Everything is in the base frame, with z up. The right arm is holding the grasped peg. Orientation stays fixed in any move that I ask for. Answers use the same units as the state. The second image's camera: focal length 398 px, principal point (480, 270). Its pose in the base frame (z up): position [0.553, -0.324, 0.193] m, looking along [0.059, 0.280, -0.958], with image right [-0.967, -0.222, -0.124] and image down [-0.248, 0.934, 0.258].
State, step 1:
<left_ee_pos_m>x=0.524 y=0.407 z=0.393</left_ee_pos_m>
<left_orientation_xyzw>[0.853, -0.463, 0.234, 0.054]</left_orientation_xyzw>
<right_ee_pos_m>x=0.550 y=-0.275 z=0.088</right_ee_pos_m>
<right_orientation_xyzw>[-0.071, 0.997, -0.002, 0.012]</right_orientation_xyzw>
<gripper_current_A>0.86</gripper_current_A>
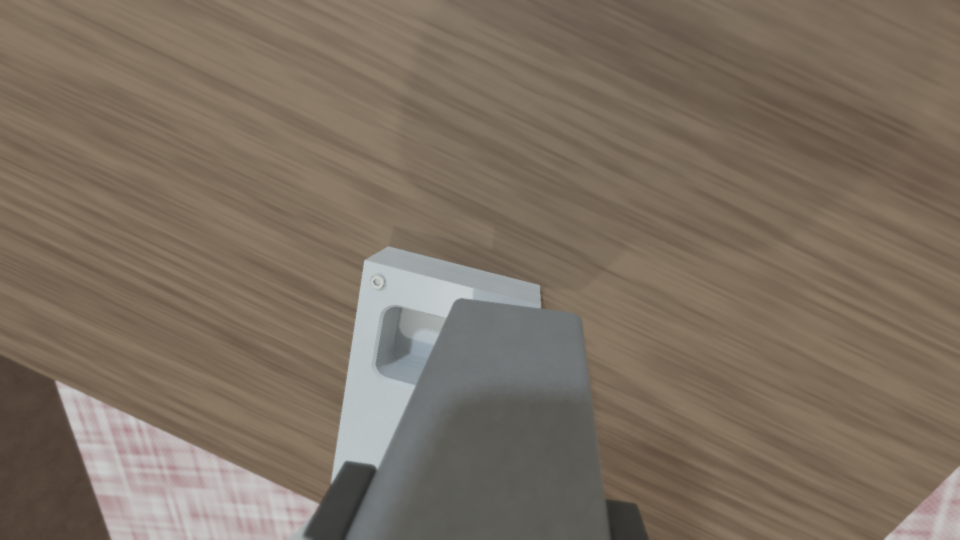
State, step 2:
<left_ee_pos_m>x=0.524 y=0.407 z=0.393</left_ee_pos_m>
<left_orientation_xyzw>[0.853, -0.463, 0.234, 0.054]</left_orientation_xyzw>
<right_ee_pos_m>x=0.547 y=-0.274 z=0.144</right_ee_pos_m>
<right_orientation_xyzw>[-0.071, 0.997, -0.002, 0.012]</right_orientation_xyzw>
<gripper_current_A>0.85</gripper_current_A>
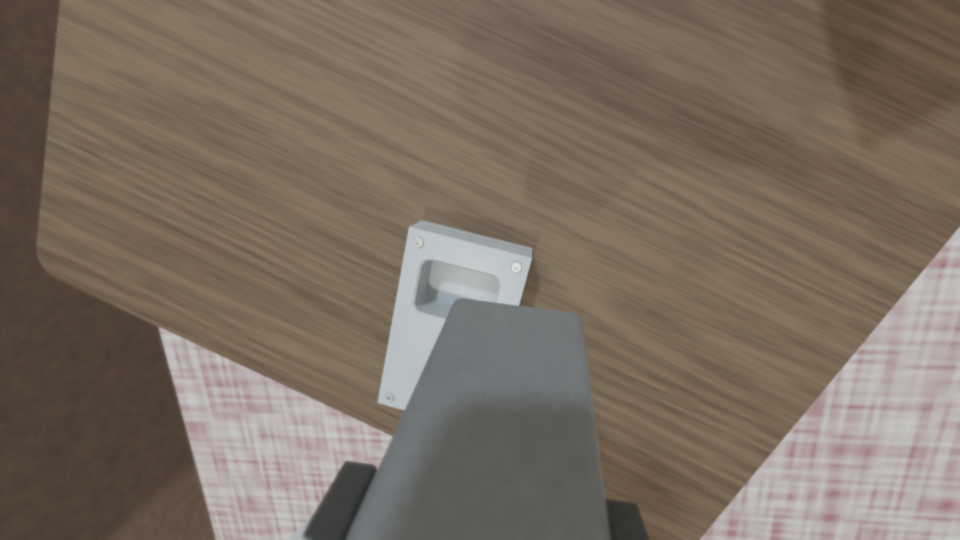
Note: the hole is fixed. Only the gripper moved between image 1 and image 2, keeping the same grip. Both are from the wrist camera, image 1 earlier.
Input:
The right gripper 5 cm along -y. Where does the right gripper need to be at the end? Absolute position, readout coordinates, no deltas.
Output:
x=0.547 y=-0.324 z=0.144
